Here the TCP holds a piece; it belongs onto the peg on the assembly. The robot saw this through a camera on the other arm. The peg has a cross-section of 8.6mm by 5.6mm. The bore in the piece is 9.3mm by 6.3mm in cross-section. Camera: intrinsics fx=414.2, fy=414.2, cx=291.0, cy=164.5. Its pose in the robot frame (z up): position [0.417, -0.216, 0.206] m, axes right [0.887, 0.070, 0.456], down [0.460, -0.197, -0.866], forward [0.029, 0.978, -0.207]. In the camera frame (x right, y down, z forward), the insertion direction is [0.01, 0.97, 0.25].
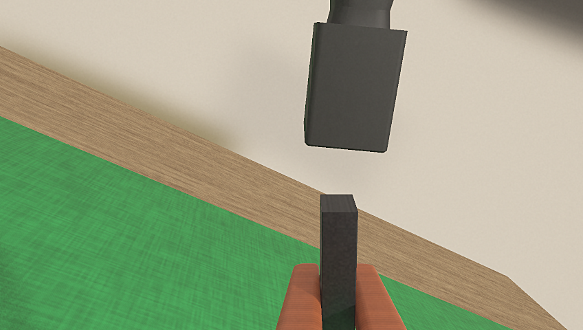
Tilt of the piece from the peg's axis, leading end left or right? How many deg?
Left, 6 degrees

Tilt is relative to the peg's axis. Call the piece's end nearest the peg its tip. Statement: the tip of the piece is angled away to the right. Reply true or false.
false
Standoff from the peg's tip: 11.3 mm
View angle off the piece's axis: 76 degrees
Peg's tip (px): (337, 202)

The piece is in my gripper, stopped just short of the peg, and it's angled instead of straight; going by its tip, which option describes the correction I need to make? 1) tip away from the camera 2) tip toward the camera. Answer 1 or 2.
2

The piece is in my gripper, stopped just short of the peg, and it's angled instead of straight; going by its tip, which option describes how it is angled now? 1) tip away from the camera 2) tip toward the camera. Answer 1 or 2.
1

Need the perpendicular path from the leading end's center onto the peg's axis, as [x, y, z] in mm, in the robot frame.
[-0.2, 2.2, 0.0]

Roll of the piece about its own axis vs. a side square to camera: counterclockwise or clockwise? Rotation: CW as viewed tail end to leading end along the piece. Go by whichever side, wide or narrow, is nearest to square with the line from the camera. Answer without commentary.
Counterclockwise
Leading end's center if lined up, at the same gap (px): (339, 134)

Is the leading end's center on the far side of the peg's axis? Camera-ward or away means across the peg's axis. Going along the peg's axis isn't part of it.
No

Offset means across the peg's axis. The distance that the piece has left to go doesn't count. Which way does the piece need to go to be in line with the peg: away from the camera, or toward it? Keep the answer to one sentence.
It needs to go away from the camera.
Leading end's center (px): (341, 136)
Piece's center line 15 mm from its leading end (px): (354, 33)

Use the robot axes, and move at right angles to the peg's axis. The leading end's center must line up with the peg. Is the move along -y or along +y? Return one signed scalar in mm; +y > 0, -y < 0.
2.2
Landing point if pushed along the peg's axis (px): (339, 207)
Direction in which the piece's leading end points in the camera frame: [-0.09, 0.94, 0.32]

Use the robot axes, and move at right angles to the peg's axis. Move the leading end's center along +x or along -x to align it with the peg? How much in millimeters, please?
-x, 0.2 mm

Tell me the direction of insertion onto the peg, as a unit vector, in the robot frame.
[0.46, 0.05, -0.88]
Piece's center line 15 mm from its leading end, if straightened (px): (342, 32)
